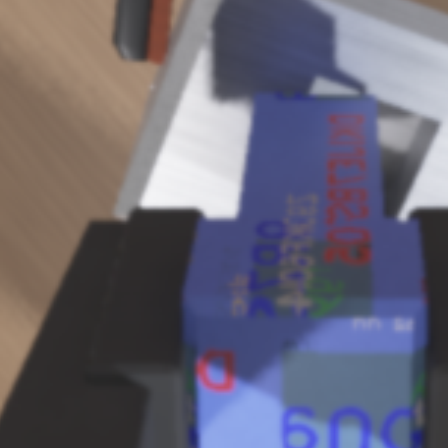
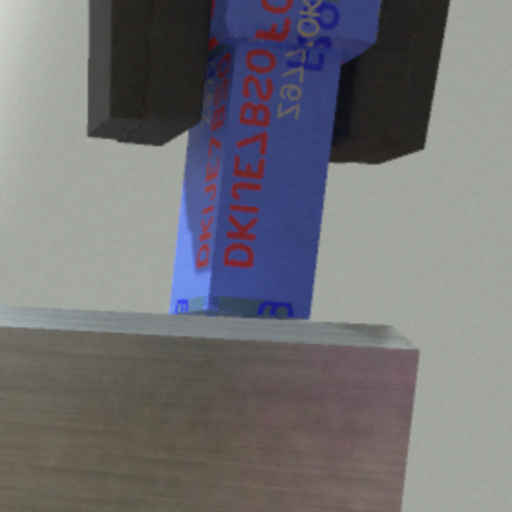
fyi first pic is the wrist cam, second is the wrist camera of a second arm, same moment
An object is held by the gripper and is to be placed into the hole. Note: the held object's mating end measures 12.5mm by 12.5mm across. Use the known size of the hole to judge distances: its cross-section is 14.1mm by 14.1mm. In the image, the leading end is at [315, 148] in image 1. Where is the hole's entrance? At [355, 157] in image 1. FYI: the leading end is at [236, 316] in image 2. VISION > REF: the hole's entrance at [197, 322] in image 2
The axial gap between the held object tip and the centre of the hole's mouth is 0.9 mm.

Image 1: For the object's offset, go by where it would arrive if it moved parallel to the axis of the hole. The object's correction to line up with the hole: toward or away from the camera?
Away
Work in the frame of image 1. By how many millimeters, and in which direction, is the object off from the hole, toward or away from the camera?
1.7 mm toward the camera
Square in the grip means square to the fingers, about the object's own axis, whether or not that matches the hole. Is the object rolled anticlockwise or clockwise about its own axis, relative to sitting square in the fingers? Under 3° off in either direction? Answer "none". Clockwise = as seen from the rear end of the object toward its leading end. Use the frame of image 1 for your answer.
none
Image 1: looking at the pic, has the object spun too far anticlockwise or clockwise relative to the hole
anticlockwise
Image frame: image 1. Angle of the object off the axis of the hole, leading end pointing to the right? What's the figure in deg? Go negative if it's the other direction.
1
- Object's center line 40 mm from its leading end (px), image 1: [305, 382]
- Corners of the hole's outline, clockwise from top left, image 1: [316, 76], [442, 122], [391, 234], [268, 191]
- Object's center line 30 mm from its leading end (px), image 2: [265, 61]
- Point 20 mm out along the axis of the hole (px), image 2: [213, 154]
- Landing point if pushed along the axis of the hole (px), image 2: [235, 324]
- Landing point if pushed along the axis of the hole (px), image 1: [315, 144]
